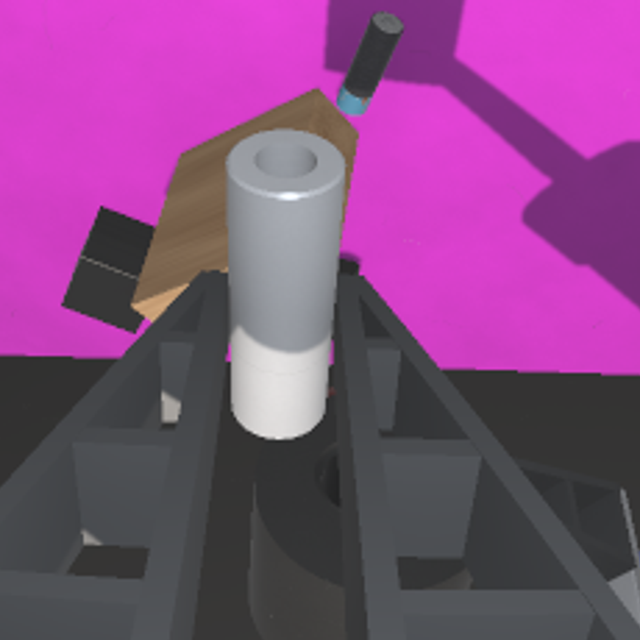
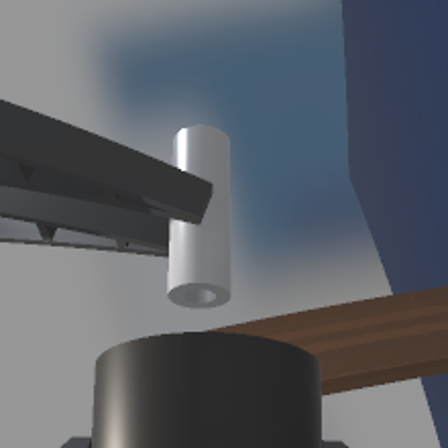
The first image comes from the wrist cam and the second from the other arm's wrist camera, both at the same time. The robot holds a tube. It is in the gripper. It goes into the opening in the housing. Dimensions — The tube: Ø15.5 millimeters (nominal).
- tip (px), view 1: (278, 402)
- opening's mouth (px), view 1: (364, 476)
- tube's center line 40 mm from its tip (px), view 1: (284, 207)
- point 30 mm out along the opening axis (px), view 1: (385, 368)
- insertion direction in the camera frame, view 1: [-0.01, 0.67, 0.74]
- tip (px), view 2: (199, 296)
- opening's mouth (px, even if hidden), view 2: (216, 374)
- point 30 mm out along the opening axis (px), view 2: (217, 247)
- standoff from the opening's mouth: 25.2 mm
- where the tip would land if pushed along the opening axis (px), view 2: (197, 394)
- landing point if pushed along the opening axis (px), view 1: (272, 490)
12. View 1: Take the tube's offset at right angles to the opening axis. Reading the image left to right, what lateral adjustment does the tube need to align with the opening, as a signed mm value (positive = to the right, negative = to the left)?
+16.6 mm
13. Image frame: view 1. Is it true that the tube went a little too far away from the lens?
No
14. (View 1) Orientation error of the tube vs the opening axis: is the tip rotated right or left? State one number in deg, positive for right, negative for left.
1
